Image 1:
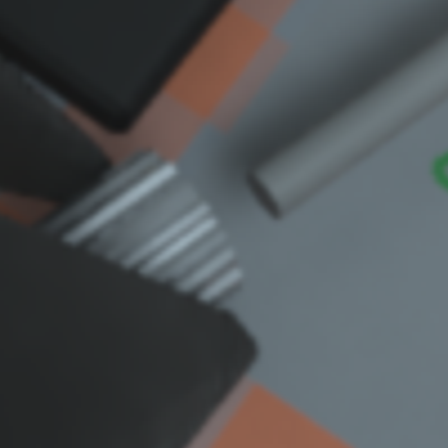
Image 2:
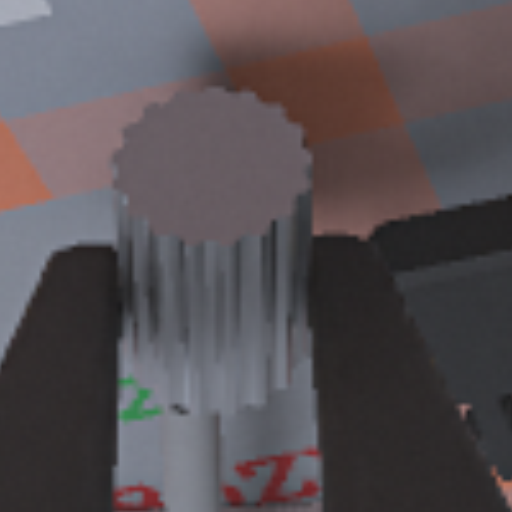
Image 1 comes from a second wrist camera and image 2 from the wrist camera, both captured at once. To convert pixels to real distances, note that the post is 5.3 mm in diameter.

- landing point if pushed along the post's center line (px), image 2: [216, 381]
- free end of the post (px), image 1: [263, 196]
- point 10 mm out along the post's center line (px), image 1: [180, 256]
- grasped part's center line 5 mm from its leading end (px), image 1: [148, 249]

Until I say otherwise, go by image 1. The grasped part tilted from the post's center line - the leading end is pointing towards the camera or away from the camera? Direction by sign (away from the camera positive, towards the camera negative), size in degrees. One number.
0
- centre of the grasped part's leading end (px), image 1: [190, 219]
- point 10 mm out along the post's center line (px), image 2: [187, 322]
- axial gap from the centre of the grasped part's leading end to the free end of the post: 7 mm
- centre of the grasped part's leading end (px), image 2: [215, 337]
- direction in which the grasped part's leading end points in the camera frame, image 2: [-0.06, 0.70, 0.71]
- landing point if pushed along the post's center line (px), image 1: [247, 179]
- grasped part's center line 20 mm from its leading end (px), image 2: [212, 194]
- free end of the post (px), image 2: [189, 388]
